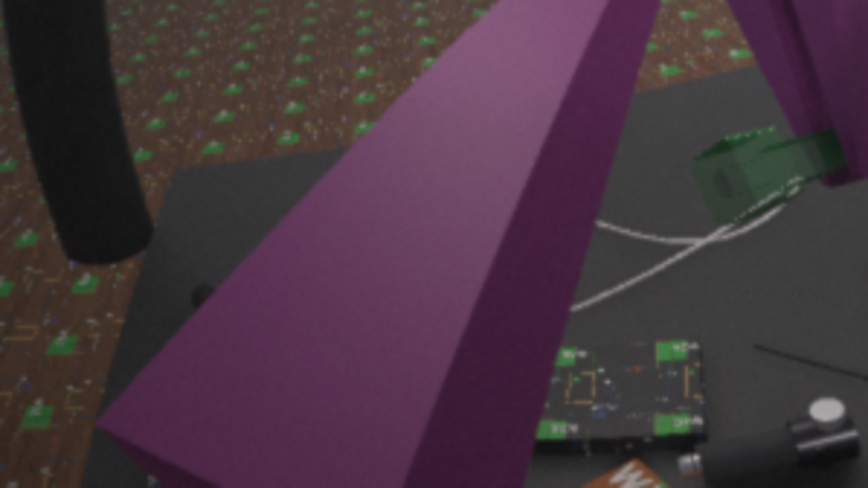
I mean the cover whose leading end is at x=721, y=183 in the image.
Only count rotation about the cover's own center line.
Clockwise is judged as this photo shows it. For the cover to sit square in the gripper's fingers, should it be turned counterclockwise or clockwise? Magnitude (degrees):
clockwise, 11°
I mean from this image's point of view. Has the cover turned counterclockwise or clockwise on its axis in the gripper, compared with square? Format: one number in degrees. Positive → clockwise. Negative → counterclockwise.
-11
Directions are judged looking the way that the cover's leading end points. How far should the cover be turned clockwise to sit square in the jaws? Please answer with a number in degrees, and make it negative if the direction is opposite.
-11
